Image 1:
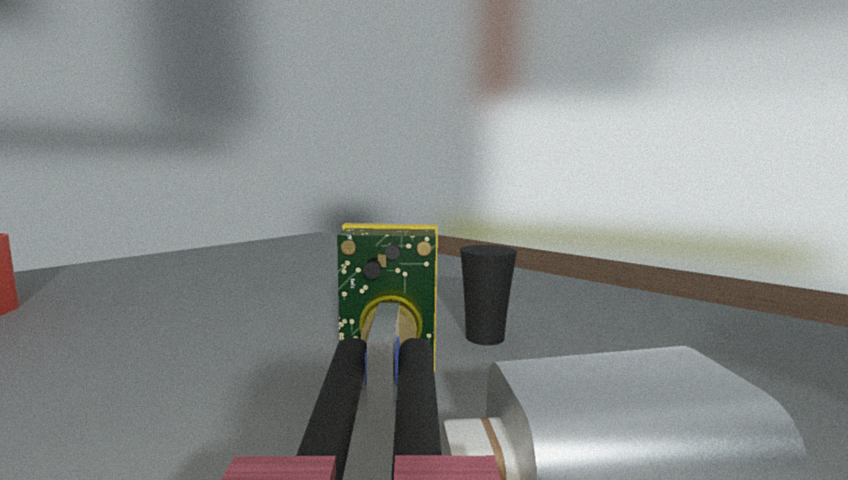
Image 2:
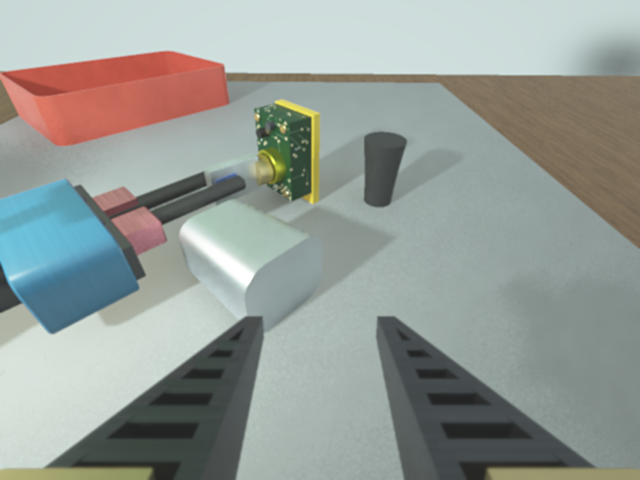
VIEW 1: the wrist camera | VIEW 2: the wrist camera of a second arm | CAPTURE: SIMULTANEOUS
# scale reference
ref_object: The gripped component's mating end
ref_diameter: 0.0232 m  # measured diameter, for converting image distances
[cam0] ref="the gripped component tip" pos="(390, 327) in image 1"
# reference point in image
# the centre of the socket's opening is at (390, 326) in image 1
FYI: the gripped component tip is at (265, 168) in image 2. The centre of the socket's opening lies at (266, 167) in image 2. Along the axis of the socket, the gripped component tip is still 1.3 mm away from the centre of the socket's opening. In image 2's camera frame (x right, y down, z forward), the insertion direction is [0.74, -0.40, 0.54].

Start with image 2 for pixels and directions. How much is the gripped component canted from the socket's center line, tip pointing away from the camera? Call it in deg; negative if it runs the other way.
-0.1
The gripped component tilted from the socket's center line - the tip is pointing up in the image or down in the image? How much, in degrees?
0.1 degrees up
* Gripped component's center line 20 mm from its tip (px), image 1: (387, 345)
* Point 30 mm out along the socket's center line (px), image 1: (385, 354)
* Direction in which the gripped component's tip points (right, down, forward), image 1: [0.00, -0.17, 0.98]
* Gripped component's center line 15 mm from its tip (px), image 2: (249, 173)
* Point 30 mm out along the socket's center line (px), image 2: (234, 179)
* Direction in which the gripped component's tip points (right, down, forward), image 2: [0.74, -0.40, 0.54]
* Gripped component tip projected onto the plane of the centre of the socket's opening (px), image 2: (266, 167)
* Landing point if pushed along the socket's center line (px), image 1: (390, 326)
